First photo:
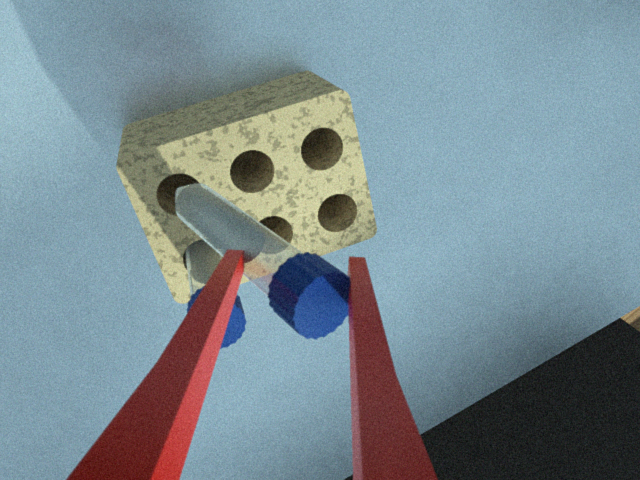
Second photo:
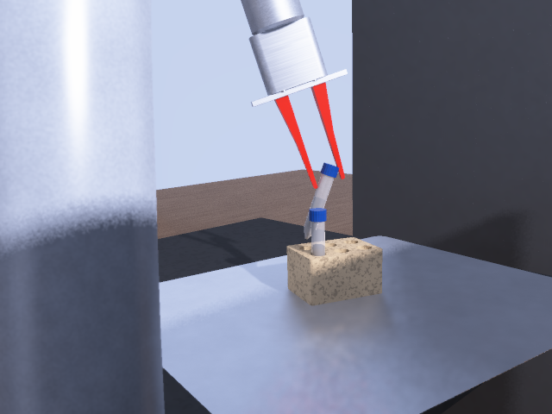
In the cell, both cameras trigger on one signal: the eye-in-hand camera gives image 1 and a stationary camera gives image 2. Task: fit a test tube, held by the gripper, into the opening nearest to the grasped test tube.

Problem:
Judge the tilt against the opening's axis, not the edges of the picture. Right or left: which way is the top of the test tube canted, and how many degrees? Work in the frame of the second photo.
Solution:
Right, 20 degrees
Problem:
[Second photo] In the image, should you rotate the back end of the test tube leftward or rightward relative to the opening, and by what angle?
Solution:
Leftward, 20°
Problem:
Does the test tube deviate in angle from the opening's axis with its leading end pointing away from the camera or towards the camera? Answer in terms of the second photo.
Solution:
towards
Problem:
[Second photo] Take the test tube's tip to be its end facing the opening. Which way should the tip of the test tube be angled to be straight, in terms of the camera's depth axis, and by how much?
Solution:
Away from the camera, 3°
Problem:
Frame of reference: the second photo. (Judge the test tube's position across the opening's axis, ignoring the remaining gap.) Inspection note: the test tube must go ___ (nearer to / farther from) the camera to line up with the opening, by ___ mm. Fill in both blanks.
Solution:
Nearer to, 4 mm
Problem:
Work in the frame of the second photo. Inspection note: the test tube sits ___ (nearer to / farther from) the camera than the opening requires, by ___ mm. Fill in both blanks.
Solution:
Farther from, 4 mm
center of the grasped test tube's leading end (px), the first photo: [180, 191]
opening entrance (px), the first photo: [180, 195]
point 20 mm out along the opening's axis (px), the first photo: [182, 215]
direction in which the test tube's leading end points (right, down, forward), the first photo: [-0.58, -0.38, 0.72]
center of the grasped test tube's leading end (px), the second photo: [306, 238]
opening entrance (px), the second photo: [306, 248]
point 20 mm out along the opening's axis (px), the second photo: [306, 230]
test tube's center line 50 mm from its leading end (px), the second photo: [320, 196]
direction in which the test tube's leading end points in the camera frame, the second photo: [-0.31, 0.94, 0.15]
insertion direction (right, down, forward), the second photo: [0.03, 0.98, 0.18]
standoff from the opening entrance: 9 mm
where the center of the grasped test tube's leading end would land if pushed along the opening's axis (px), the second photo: [306, 246]
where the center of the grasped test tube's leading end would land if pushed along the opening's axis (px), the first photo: [179, 183]
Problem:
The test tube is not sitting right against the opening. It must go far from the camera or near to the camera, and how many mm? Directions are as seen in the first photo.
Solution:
Far from the camera, by 5 mm.
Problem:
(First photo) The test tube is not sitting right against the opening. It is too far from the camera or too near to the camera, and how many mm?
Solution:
Too near to the camera, by 5 mm.
